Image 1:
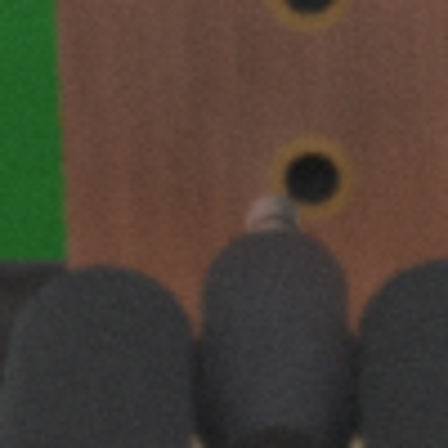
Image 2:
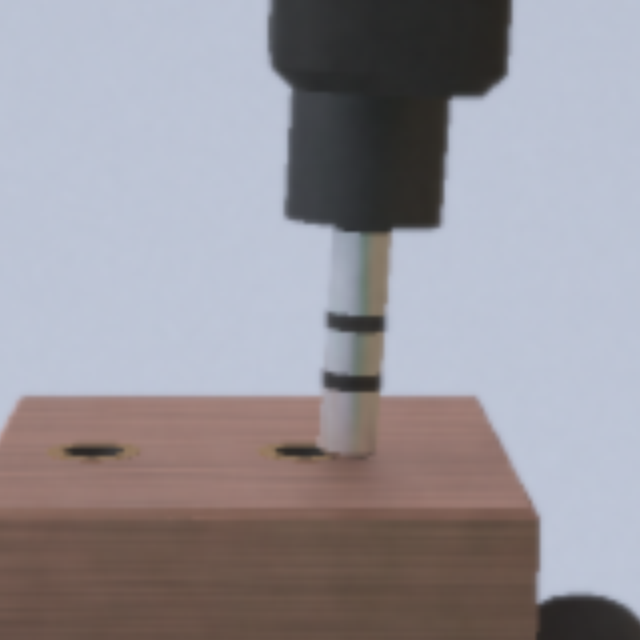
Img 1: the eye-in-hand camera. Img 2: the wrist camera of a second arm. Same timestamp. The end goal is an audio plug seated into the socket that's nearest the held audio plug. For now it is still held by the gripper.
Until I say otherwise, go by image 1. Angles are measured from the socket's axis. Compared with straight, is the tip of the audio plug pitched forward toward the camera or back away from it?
The tip is pitched forward toward the camera.

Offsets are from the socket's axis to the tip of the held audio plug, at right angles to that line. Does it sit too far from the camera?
Yes.

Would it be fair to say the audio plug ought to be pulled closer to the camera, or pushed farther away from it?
pulled

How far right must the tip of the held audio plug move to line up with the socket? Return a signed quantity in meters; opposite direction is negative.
0.0026
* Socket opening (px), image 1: (311, 178)
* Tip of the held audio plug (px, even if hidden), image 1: (274, 216)
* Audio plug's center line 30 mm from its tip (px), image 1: (276, 407)
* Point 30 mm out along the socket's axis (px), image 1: (322, 336)
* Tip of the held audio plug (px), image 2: (347, 456)
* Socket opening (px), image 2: (304, 451)
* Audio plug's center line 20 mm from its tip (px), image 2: (369, 115)
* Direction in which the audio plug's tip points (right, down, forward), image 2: [-0.05, 0.96, 0.27]
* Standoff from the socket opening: 0.0002 m
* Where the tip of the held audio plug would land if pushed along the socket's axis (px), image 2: (346, 460)
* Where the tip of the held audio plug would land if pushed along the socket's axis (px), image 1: (274, 215)
